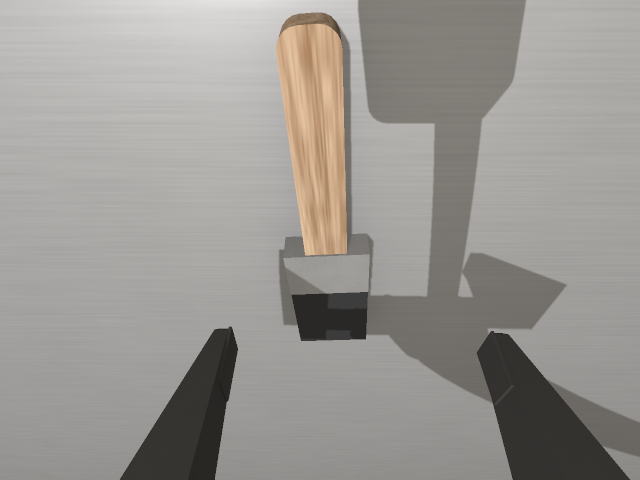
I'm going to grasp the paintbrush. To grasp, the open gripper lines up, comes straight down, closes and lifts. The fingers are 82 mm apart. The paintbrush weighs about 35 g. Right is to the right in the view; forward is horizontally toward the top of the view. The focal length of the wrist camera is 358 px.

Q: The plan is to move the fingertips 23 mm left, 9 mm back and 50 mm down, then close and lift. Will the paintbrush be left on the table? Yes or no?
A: No

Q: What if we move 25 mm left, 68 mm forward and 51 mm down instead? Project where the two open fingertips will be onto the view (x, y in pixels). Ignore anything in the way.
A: (143, 64) and (417, 70)

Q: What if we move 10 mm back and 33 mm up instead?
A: (220, 459) and (508, 463)
